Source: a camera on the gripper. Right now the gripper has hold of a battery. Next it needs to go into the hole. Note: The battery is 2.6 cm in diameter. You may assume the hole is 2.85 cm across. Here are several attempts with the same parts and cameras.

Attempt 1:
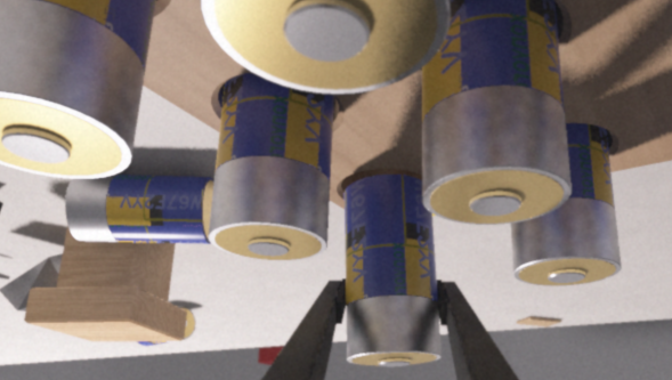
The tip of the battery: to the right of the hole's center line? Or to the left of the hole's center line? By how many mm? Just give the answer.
0.2 mm right
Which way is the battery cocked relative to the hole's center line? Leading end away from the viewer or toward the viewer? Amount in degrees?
0 degrees
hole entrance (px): (386,191)
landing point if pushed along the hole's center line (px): (387,182)

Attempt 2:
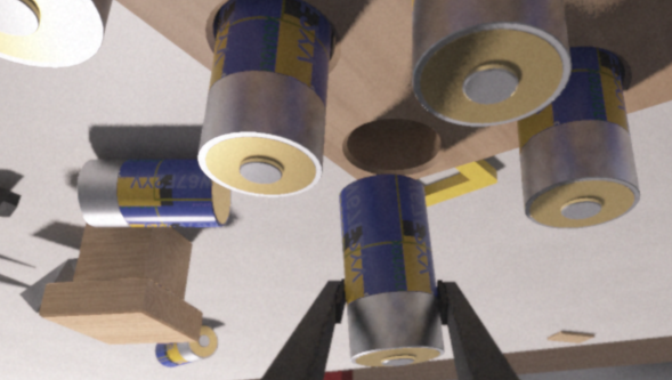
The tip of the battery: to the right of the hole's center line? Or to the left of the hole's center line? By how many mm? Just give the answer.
3.5 mm left
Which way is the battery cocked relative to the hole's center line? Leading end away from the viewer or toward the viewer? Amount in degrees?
2 degrees toward
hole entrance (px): (393,149)
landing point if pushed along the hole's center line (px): (382,158)
